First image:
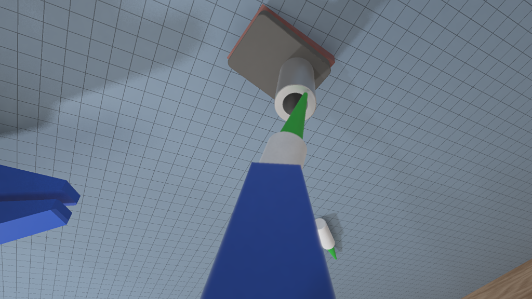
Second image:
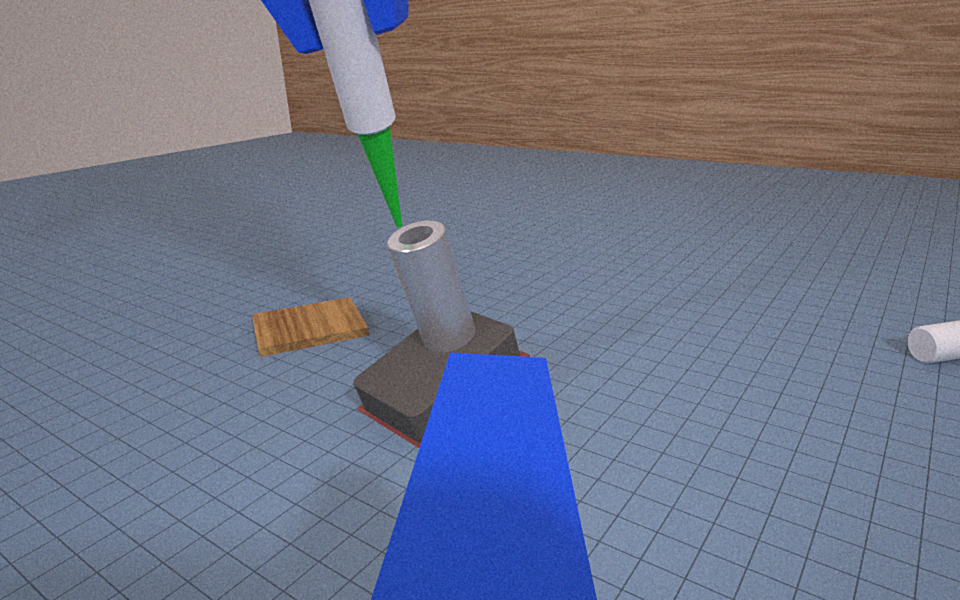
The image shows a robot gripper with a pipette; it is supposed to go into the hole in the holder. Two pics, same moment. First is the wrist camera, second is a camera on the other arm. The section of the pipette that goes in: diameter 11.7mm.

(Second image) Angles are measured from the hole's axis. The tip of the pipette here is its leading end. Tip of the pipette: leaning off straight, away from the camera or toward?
Away
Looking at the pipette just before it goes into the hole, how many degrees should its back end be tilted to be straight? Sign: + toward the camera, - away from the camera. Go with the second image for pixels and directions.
-11.8°
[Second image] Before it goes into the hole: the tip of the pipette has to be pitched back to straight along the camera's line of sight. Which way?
Toward the lens
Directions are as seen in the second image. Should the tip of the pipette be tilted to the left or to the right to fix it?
The tip should be tilted to the right.
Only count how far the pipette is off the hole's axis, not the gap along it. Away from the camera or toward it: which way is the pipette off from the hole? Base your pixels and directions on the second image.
away
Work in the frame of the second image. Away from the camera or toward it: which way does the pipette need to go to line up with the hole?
toward
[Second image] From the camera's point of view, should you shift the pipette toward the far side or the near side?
The near side
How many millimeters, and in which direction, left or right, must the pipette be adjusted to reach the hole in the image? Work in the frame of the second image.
4.7 mm, right
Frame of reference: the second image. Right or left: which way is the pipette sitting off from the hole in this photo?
left
